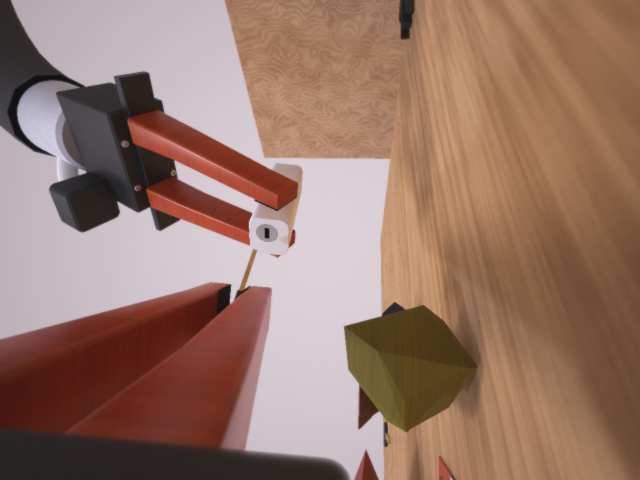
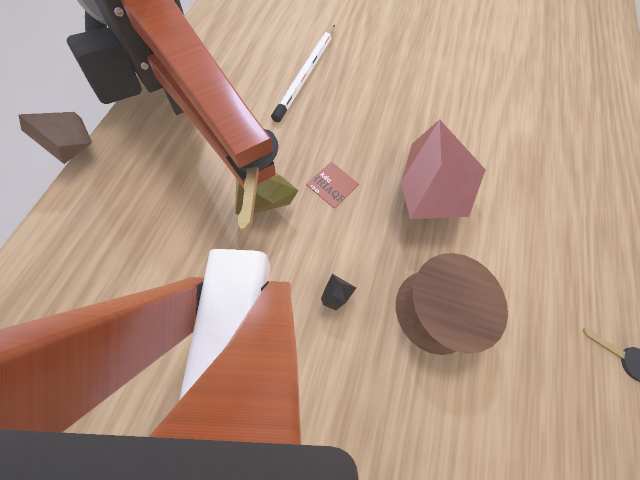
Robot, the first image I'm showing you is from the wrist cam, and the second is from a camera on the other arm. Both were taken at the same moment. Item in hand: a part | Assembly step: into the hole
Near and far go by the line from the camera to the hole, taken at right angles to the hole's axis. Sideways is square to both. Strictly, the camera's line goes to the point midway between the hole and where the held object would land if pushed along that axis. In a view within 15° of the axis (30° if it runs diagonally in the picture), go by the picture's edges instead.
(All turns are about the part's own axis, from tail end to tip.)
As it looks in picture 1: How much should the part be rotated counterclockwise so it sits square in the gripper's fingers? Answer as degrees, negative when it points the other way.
+17.5

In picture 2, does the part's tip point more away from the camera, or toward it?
Toward
